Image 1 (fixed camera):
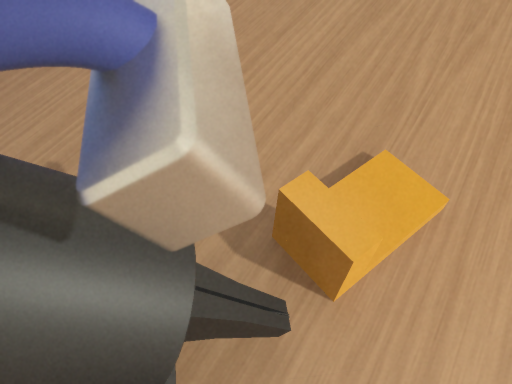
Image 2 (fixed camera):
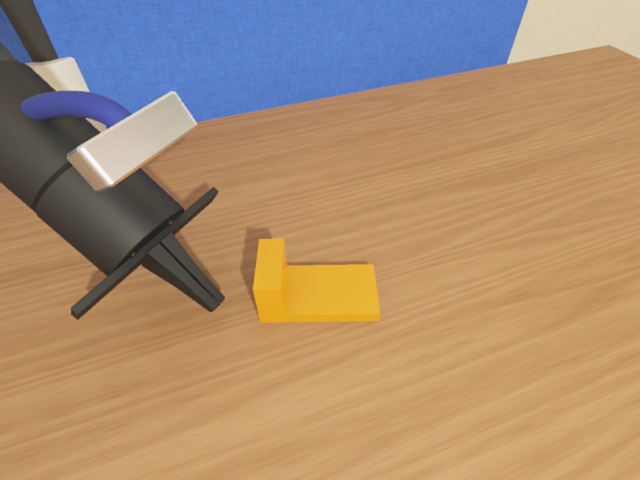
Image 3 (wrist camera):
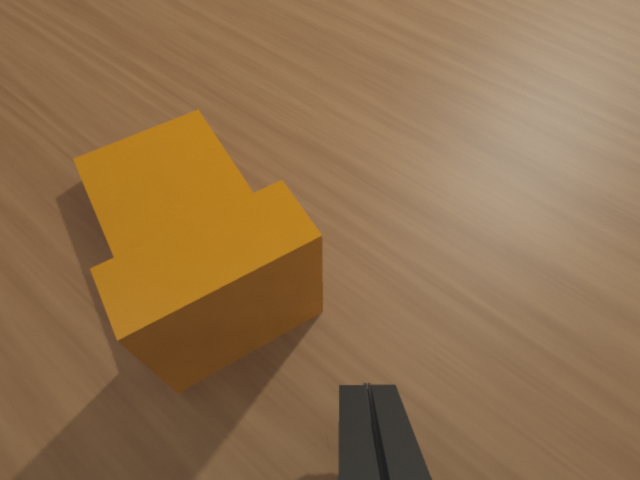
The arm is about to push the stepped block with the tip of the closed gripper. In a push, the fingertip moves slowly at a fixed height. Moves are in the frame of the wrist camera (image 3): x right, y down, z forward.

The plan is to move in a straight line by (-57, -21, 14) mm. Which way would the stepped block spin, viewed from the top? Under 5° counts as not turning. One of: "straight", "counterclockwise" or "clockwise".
clockwise
